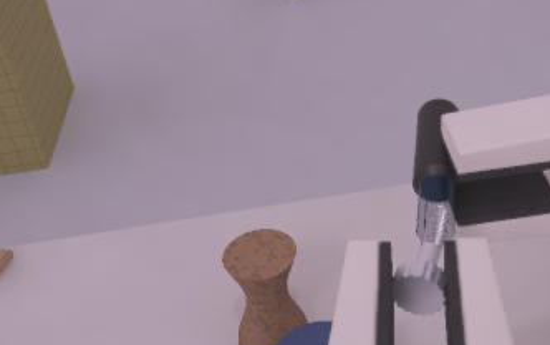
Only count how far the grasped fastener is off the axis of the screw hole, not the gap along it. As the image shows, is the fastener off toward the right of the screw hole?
Yes
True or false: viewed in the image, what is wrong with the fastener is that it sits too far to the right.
True
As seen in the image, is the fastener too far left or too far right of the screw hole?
Too far right
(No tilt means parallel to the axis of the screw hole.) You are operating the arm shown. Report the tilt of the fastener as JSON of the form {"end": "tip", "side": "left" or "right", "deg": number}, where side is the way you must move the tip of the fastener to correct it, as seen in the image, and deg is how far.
{"end": "tip", "side": "left", "deg": 9}
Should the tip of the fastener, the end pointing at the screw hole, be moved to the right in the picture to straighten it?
No
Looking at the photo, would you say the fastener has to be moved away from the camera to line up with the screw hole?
Yes
